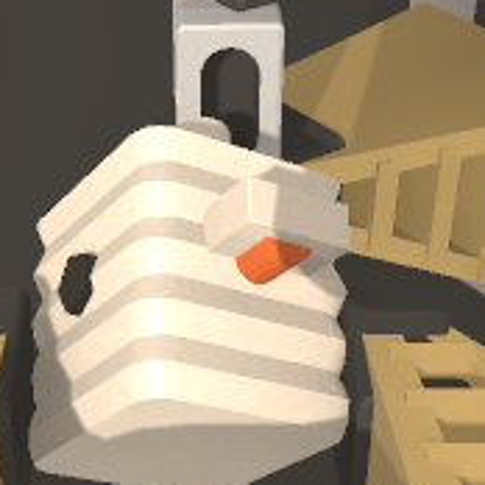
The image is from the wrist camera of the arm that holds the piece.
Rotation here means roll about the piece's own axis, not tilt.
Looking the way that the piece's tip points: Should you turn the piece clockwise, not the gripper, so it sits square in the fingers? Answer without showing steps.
no
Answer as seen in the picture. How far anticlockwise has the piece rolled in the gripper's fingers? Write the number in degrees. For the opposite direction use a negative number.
-31
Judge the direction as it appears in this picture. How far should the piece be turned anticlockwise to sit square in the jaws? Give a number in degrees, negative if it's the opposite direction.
31
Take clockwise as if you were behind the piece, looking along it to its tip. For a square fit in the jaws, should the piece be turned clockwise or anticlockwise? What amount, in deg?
31° anticlockwise
